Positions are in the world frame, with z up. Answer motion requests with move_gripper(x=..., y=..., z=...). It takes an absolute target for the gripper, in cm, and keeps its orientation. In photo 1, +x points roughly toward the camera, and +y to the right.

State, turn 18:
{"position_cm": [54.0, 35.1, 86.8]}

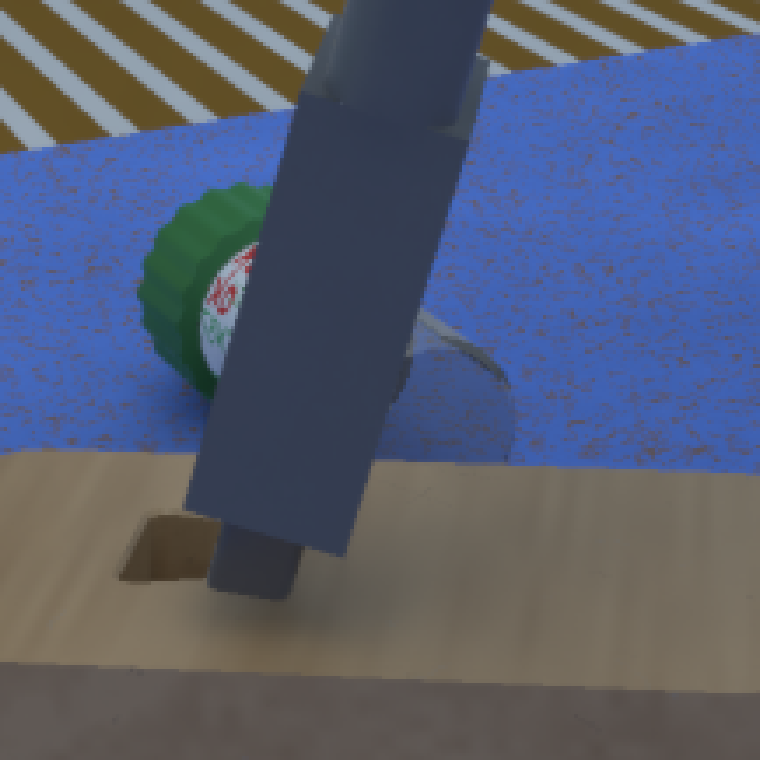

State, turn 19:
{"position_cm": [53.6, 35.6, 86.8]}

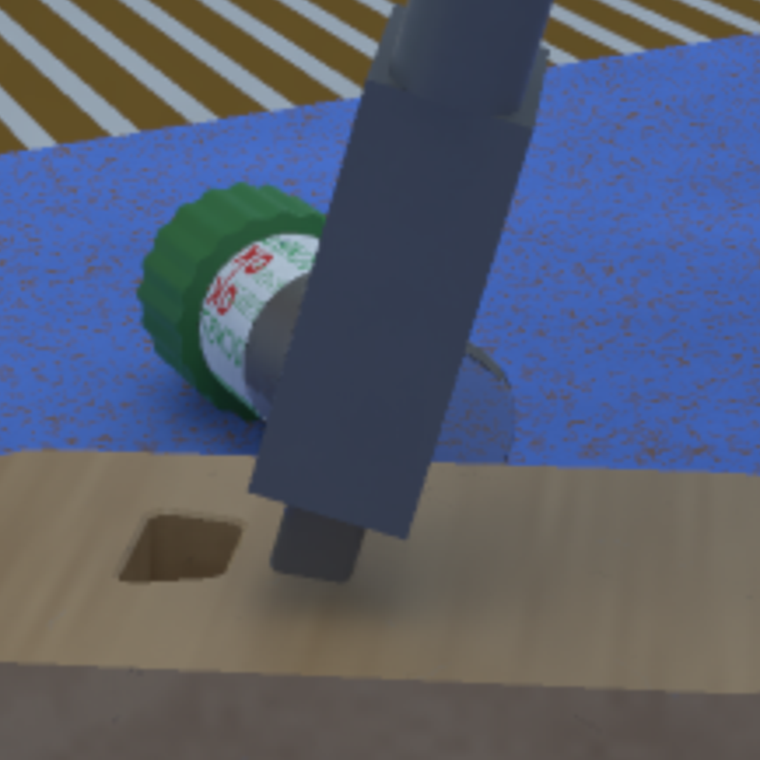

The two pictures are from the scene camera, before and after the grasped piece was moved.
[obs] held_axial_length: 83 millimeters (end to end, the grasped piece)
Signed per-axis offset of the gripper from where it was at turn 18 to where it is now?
[-0.4, 0.5, 0.0]

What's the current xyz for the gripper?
[53.6, 35.6, 86.8]
